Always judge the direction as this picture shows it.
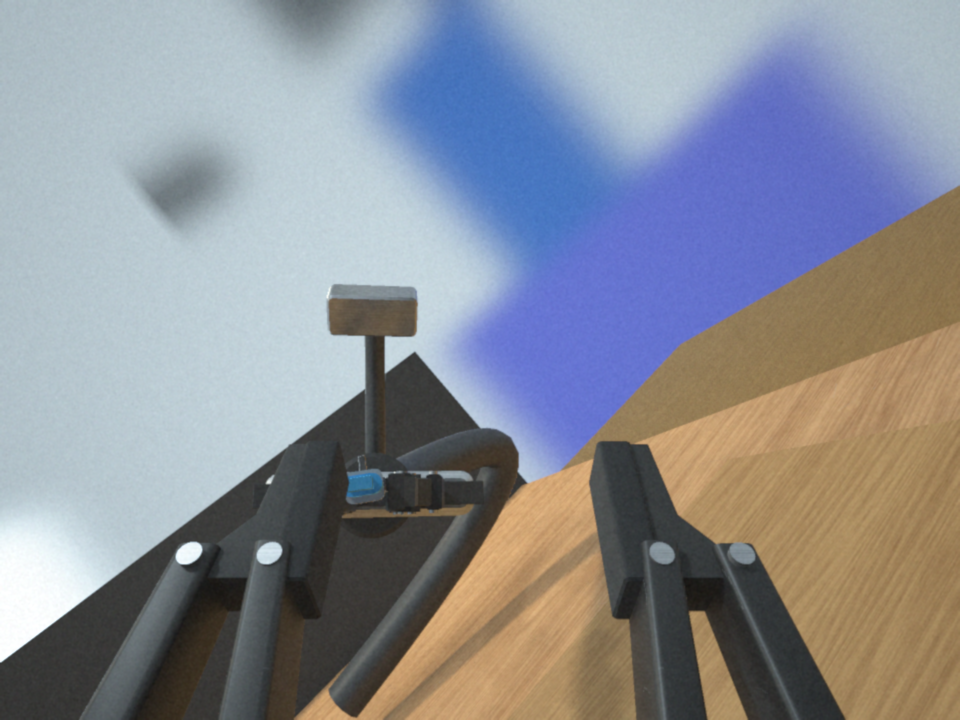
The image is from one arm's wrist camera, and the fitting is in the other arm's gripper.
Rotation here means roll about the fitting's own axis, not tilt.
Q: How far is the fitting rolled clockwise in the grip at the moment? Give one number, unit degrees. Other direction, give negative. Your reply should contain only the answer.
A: -8

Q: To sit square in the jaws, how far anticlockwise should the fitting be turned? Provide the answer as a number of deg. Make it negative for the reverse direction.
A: -8

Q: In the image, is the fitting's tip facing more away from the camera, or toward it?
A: Toward
